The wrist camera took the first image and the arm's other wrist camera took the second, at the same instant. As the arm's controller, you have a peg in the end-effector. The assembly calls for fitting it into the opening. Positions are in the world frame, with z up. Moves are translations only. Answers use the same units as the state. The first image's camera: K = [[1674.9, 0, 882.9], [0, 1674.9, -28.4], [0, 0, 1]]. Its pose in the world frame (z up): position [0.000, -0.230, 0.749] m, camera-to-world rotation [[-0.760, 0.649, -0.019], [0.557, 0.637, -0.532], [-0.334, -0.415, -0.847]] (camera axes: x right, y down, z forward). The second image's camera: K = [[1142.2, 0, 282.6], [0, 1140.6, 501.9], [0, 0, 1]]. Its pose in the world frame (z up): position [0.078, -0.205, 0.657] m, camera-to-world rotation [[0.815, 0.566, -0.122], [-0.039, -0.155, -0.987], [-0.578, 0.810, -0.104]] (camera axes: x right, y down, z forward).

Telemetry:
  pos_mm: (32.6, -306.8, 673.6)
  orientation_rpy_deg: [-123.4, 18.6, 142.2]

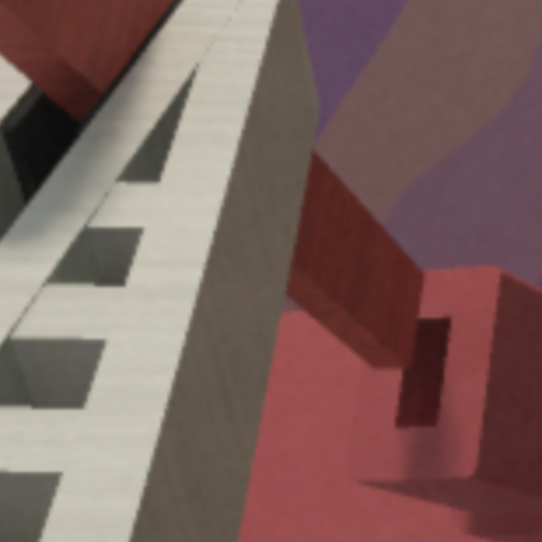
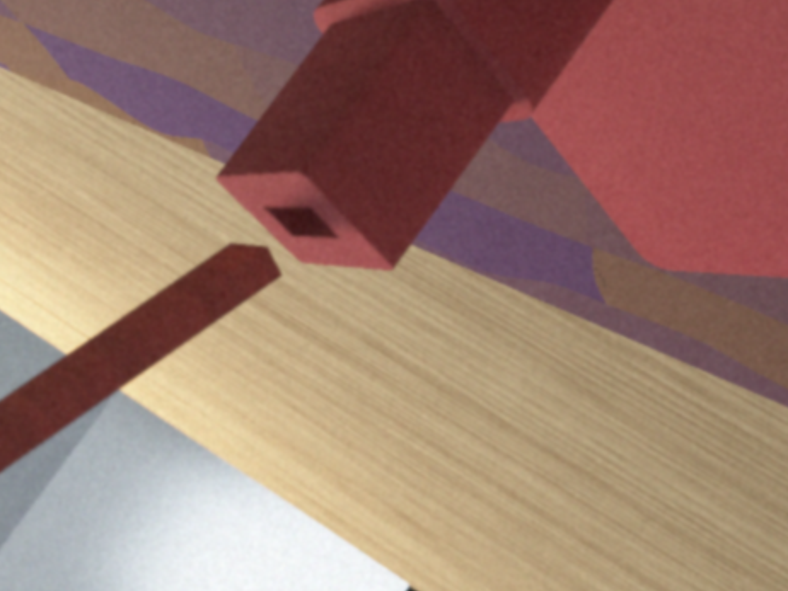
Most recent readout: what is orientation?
[-123.4, 18.6, 142.2]

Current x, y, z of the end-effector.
(32.6, -306.8, 673.6)
